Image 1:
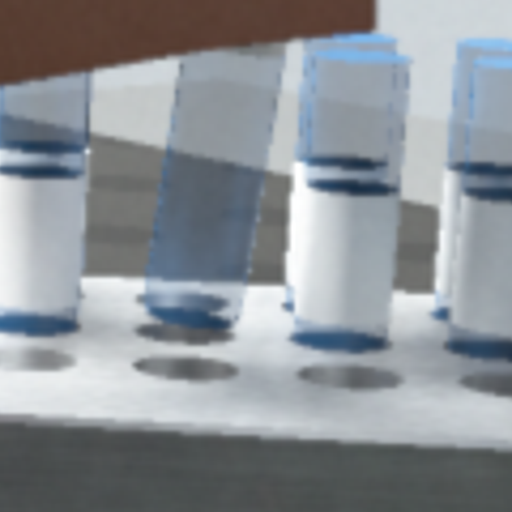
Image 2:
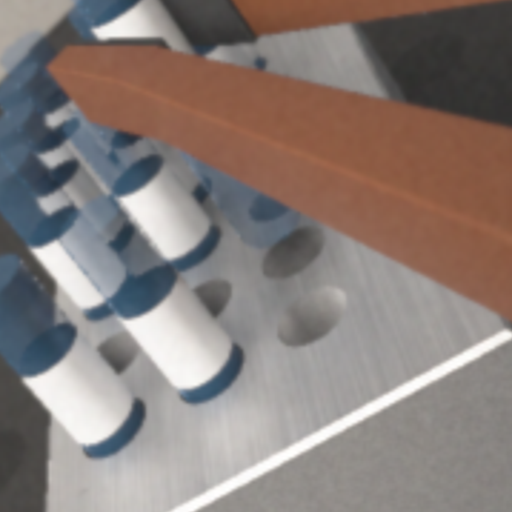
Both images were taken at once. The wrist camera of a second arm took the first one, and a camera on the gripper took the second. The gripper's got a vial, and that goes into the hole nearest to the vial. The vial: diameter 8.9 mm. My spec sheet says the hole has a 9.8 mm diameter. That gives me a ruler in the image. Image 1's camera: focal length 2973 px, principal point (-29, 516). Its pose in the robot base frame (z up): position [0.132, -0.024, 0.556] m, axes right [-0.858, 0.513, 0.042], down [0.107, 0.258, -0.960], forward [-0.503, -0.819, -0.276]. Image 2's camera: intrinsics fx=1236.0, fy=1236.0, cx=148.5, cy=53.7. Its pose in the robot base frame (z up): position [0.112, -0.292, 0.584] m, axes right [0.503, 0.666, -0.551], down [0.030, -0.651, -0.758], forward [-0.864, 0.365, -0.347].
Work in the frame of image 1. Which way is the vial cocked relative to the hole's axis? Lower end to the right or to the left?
left

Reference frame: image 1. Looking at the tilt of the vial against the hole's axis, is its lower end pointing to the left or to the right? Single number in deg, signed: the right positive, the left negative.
-6

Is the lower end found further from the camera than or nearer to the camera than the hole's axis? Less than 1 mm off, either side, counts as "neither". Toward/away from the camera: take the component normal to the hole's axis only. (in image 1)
neither
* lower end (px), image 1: (190, 318)
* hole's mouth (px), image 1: (187, 368)
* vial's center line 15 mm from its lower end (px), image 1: (217, 152)
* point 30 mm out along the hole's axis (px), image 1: (208, 31)
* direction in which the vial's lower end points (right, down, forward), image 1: [-0.14, 0.95, 0.28]
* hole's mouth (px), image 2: (293, 252)
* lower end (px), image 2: (274, 228)
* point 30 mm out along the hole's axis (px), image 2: (170, 83)
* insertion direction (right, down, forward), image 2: [0.55, 0.76, 0.35]
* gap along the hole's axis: 5 mm
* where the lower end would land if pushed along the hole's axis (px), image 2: (292, 252)
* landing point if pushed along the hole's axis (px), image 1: (187, 367)
